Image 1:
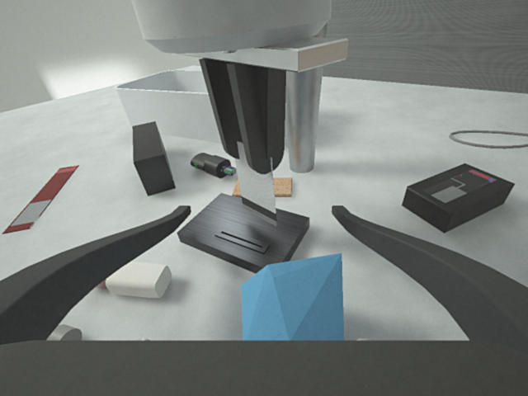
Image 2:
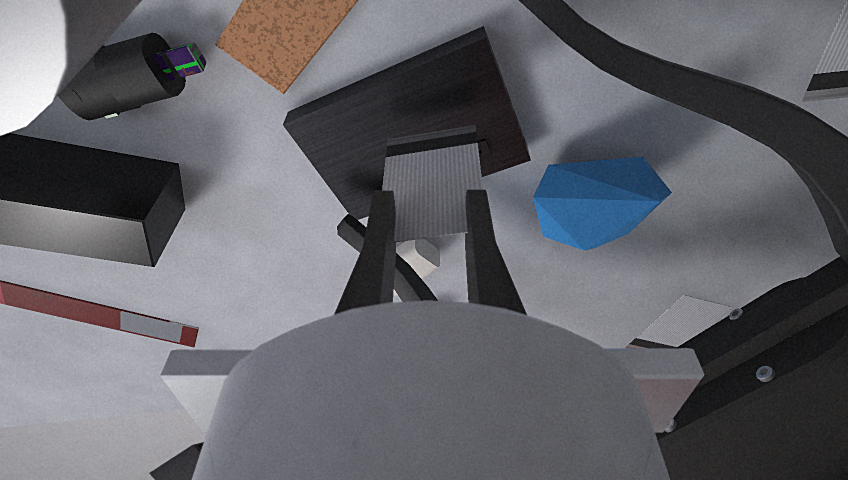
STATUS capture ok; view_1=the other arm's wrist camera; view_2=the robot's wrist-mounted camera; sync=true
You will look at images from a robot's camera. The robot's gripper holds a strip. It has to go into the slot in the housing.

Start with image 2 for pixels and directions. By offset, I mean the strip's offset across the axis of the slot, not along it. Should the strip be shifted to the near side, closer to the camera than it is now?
No
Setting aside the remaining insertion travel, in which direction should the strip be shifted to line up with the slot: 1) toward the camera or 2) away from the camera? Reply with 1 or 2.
2
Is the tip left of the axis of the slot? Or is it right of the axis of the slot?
Left
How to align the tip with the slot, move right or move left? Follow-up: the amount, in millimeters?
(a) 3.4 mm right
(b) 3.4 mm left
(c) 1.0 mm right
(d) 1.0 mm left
a
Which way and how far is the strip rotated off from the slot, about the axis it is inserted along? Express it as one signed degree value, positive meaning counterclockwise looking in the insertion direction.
-13°
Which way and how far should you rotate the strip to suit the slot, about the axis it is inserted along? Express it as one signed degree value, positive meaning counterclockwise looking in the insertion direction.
+13°
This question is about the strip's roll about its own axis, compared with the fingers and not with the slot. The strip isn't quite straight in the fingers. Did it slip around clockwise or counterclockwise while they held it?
It slipped around counterclockwise, 10 degrees.
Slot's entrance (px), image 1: (241, 239)
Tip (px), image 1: (259, 216)
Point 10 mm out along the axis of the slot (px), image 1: (238, 226)
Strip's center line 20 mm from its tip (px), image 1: (255, 190)
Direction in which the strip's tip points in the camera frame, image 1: [0.09, 0.80, 0.59]
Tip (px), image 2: (431, 132)
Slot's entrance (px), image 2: (441, 165)
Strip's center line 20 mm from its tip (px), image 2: (431, 170)
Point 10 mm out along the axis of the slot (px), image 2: (442, 183)
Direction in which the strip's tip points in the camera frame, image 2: [0.01, -0.70, 0.71]
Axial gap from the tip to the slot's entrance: 5.4 mm
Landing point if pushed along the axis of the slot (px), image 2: (431, 123)
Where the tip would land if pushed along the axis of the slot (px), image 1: (260, 223)
